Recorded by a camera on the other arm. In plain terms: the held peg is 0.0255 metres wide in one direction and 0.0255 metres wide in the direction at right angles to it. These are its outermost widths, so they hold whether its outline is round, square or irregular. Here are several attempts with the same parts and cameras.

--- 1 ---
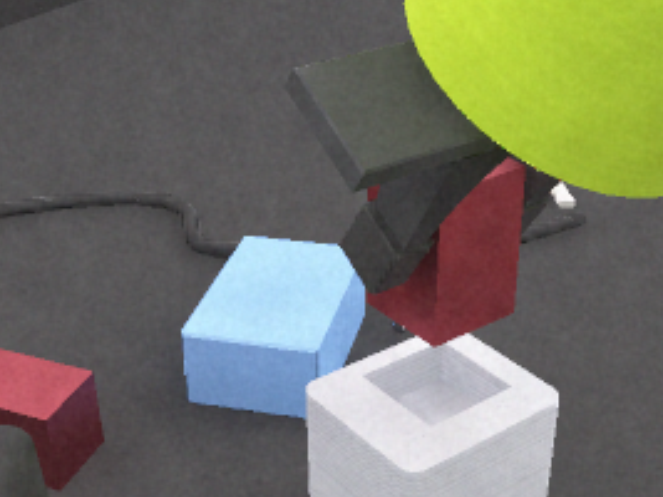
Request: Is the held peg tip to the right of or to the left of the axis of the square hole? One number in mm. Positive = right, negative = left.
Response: 0
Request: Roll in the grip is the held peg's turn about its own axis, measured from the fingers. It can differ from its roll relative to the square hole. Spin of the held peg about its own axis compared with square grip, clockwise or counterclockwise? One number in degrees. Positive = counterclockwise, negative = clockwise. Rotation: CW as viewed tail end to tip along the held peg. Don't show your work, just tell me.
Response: 0
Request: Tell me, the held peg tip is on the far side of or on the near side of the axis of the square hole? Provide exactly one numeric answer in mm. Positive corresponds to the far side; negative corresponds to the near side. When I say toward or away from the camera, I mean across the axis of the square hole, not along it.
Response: 0
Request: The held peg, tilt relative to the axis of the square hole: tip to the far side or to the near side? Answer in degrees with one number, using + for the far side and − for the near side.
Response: 0
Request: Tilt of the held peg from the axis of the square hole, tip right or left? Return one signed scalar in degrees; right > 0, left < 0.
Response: 0
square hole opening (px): (436, 381)
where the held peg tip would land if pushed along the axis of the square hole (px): (436, 381)
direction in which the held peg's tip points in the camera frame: [-0.01, 0.85, 0.52]
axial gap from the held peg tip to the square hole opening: 22 mm

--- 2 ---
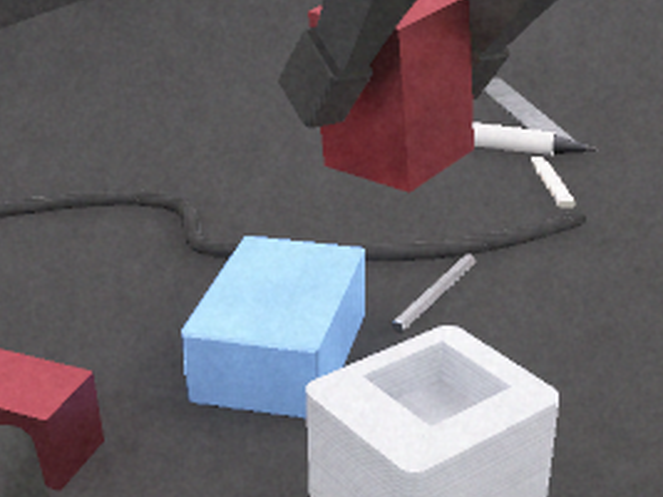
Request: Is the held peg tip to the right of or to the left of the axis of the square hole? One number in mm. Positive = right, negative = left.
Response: -11
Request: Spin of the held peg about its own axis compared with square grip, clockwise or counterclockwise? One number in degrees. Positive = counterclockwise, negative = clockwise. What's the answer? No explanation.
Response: 13
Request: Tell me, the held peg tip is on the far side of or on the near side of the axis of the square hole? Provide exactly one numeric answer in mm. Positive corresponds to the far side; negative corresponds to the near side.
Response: 12
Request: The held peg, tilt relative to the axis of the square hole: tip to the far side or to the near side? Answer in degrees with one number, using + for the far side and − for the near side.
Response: 3
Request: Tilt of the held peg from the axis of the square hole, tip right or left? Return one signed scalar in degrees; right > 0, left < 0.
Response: 5
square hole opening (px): (436, 381)
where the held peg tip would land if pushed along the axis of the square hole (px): (395, 354)
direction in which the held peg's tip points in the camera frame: [0.07, 0.82, 0.56]
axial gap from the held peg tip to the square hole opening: 56 mm

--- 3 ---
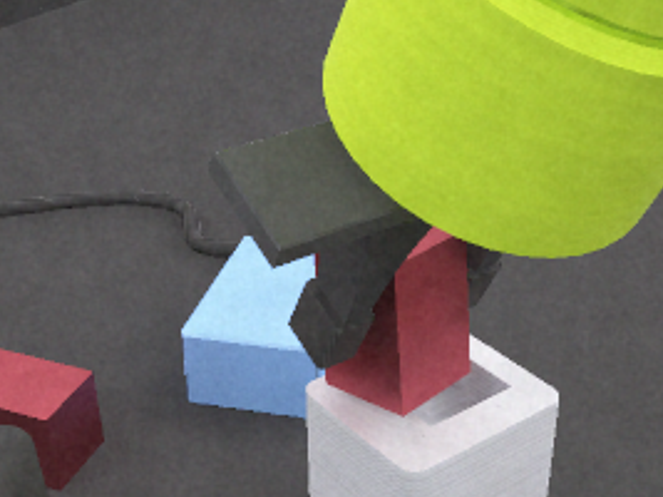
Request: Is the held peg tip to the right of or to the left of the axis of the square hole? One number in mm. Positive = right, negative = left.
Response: -10
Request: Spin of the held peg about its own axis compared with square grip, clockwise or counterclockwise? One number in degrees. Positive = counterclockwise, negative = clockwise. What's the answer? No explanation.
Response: 10
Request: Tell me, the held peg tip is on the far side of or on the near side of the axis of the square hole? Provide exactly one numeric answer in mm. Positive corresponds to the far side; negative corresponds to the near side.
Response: -4
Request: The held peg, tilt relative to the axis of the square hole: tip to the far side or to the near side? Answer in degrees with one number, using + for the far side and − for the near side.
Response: -4
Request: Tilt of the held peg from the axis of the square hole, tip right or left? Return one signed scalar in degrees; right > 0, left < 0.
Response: 4
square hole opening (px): (436, 381)
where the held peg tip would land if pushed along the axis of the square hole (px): (398, 389)
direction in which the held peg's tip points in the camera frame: [0.06, 0.89, 0.45]
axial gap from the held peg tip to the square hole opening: 4 mm

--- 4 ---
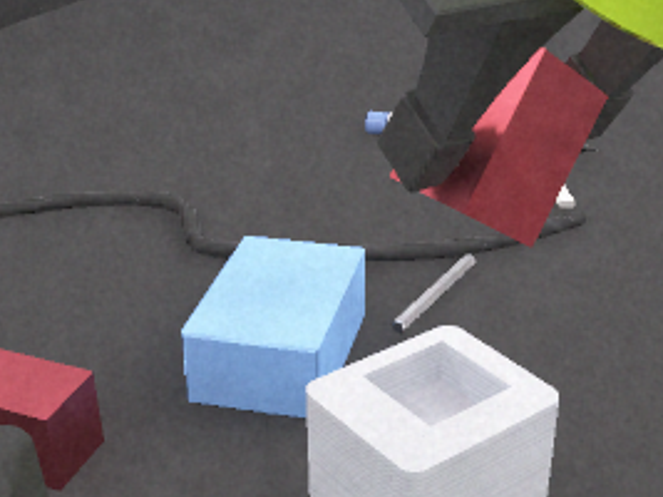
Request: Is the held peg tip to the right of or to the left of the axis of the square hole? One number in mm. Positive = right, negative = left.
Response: 4
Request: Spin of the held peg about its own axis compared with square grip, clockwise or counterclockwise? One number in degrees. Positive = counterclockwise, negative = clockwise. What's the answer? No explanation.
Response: 1
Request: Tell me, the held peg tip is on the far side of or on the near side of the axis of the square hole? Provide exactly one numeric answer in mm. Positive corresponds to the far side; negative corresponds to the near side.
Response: -6
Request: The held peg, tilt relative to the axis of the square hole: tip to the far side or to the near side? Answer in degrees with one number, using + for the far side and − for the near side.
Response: -26
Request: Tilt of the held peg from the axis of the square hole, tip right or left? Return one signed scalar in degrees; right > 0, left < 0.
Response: -24
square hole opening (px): (436, 381)
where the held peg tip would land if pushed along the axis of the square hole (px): (451, 396)
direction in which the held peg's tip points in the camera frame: [-0.45, 0.89, 0.11]
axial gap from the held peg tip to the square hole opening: 51 mm

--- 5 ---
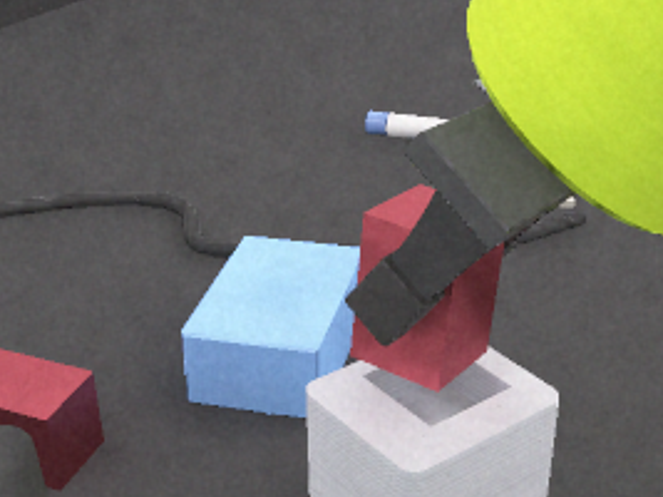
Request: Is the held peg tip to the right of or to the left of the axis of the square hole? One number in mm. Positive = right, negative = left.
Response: -5
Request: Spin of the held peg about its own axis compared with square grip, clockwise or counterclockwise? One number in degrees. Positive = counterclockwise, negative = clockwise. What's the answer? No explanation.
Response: 0
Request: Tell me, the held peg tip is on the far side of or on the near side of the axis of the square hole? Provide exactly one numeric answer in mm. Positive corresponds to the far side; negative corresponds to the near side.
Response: 3
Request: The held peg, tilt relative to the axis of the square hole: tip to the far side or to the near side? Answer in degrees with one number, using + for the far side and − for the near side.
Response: -3
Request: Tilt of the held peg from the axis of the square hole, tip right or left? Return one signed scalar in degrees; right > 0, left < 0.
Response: -5
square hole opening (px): (436, 381)
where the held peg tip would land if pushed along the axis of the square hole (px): (419, 373)
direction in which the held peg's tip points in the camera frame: [-0.10, 0.88, 0.47]
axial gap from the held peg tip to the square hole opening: 6 mm

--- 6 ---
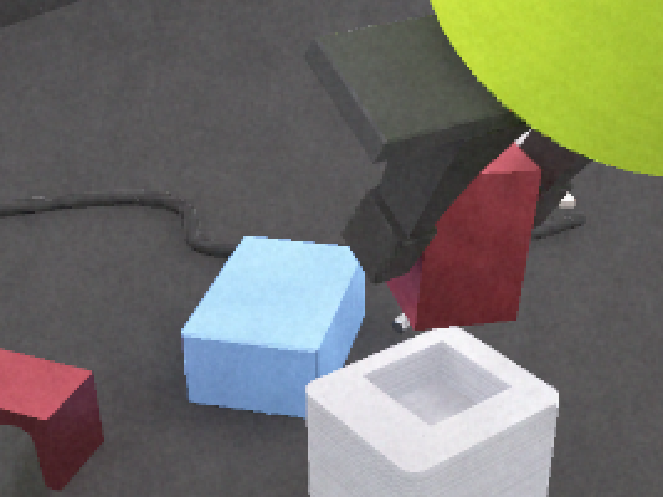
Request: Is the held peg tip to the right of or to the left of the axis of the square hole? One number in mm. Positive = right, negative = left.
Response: 2
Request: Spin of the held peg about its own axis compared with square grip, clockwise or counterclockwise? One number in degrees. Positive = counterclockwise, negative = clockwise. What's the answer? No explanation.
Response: -21
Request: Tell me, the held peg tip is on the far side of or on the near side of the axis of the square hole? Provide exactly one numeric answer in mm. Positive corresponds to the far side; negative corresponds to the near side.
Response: -2
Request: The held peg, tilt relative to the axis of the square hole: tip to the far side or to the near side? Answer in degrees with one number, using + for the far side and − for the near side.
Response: 1
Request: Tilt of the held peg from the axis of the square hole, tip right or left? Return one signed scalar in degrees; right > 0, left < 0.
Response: -4
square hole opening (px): (436, 381)
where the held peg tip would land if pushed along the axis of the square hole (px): (443, 386)
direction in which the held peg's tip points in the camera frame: [-0.09, 0.84, 0.53]
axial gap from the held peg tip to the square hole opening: 26 mm

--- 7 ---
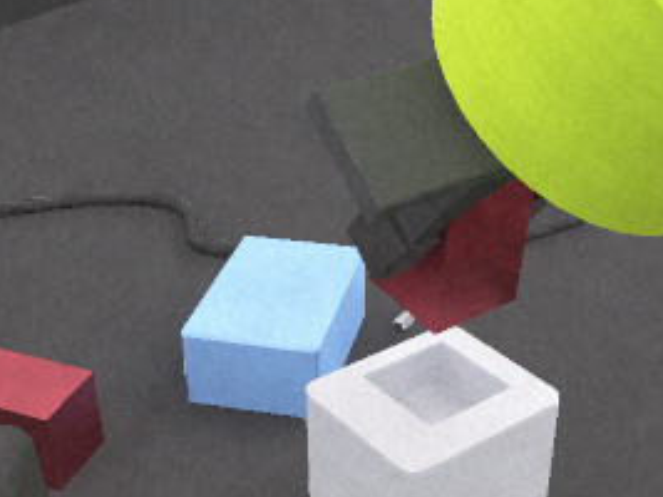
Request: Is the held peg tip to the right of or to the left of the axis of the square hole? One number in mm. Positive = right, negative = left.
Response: 0
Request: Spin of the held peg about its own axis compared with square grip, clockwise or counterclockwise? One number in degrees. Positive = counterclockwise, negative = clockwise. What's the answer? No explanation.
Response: 0
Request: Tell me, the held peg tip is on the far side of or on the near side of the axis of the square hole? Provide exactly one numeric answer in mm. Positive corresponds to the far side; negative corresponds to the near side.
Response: 3
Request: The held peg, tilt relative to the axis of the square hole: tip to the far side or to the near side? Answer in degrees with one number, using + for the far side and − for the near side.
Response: 7
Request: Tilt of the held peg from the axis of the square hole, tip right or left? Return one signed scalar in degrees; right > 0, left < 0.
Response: -4
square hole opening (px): (436, 381)
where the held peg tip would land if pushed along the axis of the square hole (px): (438, 375)
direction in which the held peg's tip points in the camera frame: [-0.07, 0.78, 0.62]
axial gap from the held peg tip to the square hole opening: 26 mm

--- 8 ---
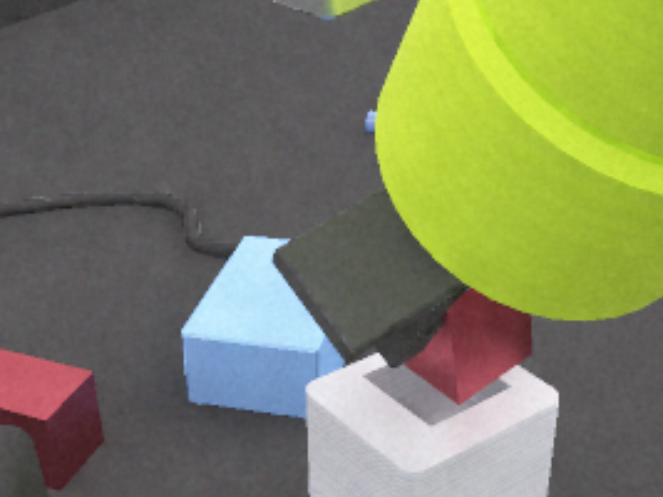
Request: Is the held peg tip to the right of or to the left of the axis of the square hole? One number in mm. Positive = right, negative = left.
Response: 6
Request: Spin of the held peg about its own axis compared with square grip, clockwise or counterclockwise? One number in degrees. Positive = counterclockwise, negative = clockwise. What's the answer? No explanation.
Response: 0
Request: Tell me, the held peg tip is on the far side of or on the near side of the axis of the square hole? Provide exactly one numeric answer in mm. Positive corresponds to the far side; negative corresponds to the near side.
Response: 7
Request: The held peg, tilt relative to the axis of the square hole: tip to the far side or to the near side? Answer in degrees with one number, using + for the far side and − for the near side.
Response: 9
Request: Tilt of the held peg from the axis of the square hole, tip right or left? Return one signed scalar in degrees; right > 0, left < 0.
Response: 7
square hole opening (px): (436, 381)
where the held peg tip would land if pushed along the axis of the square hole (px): (462, 368)
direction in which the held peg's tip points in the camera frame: [0.13, 0.76, 0.64]
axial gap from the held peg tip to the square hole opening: 4 mm
